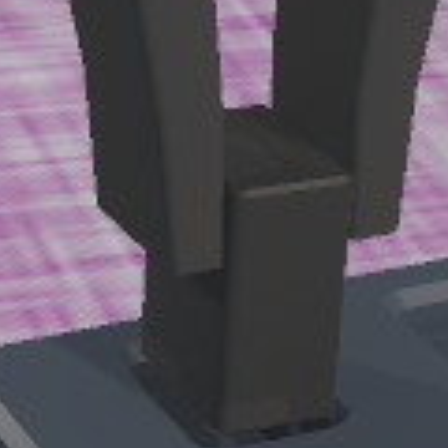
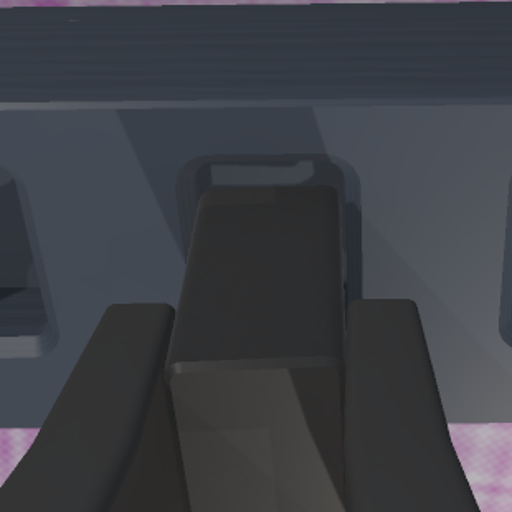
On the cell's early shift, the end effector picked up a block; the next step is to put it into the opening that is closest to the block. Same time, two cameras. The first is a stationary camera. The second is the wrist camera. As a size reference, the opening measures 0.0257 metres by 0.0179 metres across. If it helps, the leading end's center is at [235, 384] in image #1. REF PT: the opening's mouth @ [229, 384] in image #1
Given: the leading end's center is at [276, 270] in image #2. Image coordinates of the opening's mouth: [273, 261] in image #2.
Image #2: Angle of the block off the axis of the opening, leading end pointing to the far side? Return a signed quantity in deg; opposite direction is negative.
0

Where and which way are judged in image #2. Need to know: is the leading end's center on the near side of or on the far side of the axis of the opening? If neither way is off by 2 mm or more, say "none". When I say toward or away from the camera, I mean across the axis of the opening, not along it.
none

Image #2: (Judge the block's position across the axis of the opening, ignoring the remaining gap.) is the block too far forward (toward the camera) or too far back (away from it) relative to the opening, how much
too far back, 1.0 mm

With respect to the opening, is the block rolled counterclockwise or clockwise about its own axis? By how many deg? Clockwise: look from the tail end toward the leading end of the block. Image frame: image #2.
0°

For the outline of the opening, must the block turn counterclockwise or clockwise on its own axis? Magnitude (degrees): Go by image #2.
0°

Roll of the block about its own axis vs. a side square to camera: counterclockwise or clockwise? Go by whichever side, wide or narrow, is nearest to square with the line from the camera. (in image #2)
Counterclockwise

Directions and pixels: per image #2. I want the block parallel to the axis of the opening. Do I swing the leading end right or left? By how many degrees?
Right, 2°
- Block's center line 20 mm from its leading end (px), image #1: [245, 240]
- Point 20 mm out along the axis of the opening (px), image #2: [259, 365]
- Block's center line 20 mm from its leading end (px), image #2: [269, 375]
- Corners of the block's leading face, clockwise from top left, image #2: [204, 191], [334, 187], [340, 340], [223, 345]
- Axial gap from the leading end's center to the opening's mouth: 0.4 mm
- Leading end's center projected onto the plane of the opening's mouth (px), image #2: [276, 268]
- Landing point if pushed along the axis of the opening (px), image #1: [235, 387]
